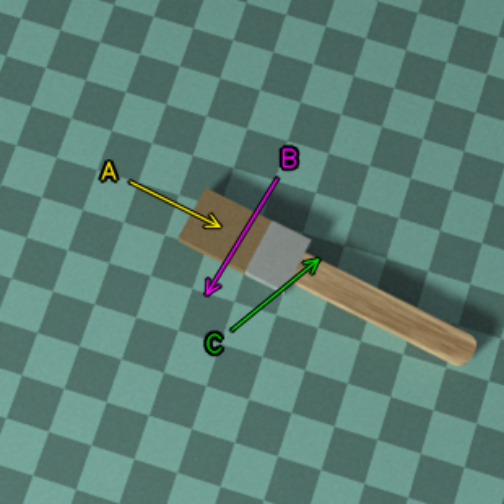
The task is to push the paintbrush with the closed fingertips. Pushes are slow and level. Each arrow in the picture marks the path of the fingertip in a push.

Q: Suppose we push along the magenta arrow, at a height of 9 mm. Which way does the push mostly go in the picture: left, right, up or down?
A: down

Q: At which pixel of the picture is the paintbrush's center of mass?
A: (309, 273)

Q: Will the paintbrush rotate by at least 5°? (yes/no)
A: yes
